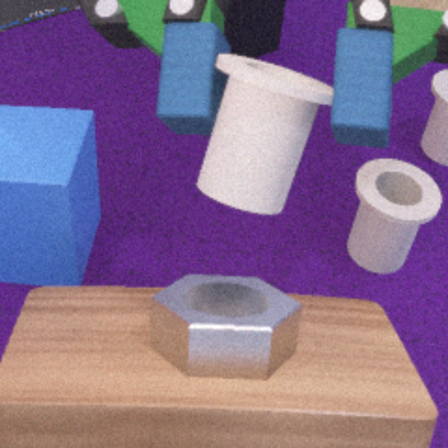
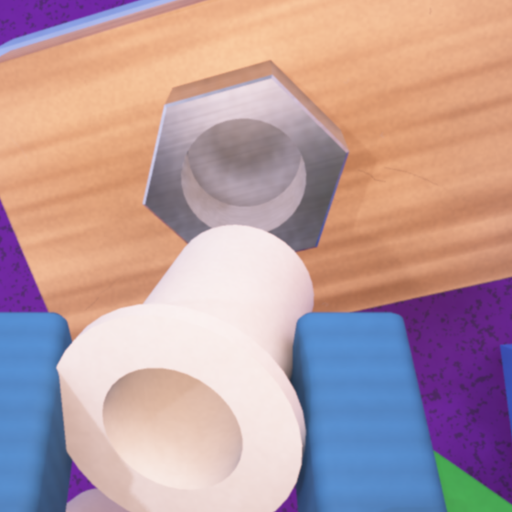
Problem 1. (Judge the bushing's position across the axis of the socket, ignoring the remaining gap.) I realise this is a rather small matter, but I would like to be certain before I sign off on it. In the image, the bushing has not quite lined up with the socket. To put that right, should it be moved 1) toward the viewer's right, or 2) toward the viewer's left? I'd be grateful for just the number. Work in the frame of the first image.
2

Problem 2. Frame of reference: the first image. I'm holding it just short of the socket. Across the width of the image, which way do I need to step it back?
To the left.

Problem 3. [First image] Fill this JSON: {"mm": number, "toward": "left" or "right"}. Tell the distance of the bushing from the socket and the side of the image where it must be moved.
{"mm": 1.2, "toward": "left"}

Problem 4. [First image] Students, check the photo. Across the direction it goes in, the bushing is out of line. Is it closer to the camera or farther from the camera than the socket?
Farther

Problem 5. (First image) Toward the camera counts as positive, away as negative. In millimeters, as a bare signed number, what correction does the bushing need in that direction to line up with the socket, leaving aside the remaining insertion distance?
7.3

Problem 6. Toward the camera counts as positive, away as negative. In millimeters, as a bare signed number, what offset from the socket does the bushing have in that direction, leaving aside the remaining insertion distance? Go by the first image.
-7.3

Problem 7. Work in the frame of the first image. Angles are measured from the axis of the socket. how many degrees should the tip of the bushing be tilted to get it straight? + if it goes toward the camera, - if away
+2°

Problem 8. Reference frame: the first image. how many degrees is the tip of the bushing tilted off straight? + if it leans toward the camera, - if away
-2°

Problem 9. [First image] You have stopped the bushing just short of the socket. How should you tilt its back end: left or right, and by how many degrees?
Left, 13°

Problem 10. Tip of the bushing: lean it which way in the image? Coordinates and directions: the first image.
Right

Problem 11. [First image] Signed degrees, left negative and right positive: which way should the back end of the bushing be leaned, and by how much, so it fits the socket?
-13°
